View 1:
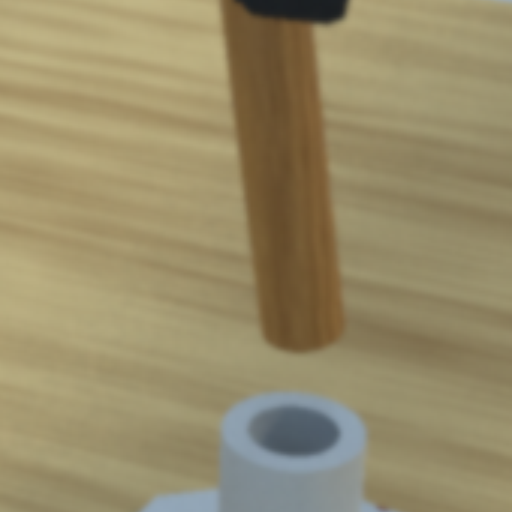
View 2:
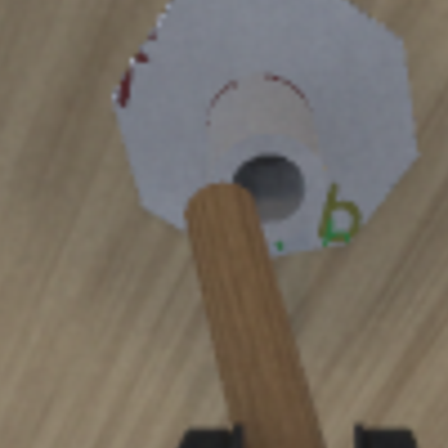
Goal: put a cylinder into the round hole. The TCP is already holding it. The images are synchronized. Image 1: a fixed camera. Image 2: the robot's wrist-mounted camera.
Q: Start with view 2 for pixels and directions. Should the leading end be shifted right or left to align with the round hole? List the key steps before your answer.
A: Leading end at (220, 213), round hole at (268, 189)
Gap along the axis ≈ 11.6 mm
Pushed straight in, it lands at (218, 180)
Its miss has a component of 48.9 px left
Scale that way ≈ 6.13 px/mm
Offset = 48.9 / 6.13 = 8.0 mm
=> right
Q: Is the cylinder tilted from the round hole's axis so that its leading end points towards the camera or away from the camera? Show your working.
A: If it were straight, the cylinder would be seen about 27° from end-on
It's seen about 37° from end-on
Its back end leans 37 - 27 = 10° away from the camera, so its leading end points towards the camera
=> towards
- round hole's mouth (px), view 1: (293, 430)
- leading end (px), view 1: (303, 326)
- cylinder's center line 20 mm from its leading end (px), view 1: (289, 208)
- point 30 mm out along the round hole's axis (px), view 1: (304, 238)
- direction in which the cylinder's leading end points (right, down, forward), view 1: [0.18, 0.82, 0.55]
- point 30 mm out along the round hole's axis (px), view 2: (280, 281)
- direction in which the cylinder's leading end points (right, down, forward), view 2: [-0.23, -0.72, 0.66]
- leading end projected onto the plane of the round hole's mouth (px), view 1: (298, 397)
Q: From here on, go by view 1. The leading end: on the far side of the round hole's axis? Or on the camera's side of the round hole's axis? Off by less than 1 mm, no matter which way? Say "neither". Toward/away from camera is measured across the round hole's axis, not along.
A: far side
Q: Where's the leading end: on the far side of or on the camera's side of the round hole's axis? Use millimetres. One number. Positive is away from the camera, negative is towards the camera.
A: +8.3
